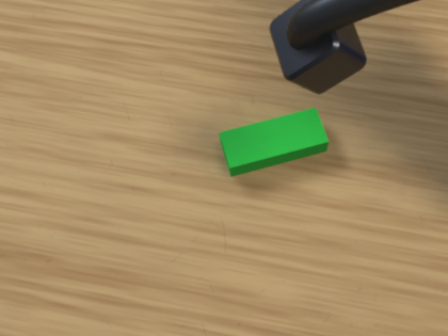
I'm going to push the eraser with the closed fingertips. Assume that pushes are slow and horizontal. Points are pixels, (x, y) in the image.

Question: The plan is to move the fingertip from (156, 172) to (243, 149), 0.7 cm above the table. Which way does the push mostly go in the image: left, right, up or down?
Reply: right

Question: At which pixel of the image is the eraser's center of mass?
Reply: (273, 142)

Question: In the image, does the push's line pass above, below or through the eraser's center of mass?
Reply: Through it

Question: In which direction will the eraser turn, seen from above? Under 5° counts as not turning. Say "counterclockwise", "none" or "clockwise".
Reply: none
